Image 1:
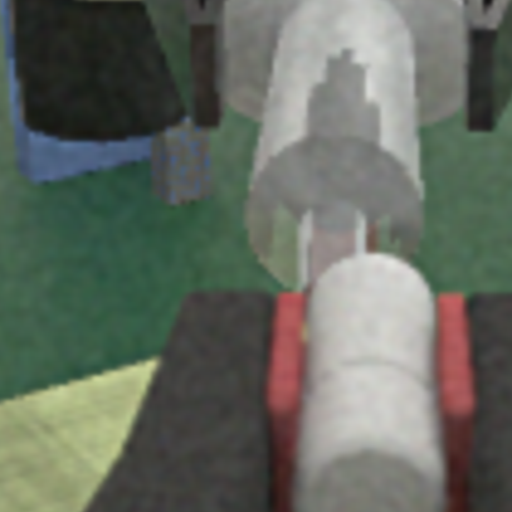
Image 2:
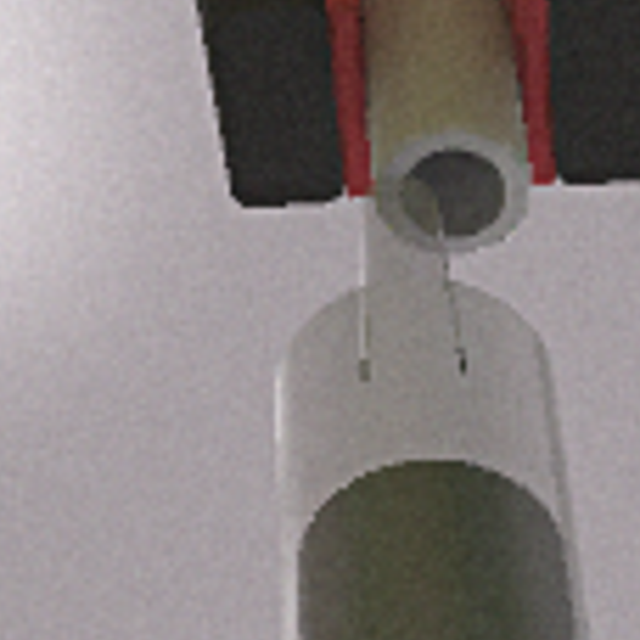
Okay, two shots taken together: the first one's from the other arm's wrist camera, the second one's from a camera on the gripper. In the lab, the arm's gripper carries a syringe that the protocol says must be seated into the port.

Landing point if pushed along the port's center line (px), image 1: (328, 316)
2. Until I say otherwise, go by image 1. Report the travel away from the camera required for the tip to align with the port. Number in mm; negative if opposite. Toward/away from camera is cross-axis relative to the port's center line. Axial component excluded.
-0.8
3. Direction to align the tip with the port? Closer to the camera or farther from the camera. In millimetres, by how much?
Closer, 0.8 mm
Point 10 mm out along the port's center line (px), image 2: (463, 288)
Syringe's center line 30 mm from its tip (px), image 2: (425, 494)
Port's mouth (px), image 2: (453, 194)
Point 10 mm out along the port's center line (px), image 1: (371, 258)
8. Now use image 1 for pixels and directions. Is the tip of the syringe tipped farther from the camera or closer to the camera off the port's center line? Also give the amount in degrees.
Closer, 3°
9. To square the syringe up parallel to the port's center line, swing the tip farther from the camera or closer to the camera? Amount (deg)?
Farther, 3°
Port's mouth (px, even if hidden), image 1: (370, 309)
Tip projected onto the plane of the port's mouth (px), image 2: (397, 189)
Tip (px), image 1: (328, 305)
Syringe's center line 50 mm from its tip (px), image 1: (340, 122)
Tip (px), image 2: (399, 208)
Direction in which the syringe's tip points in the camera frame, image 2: [-0.14, -0.63, 0.76]
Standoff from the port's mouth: 2.1 mm
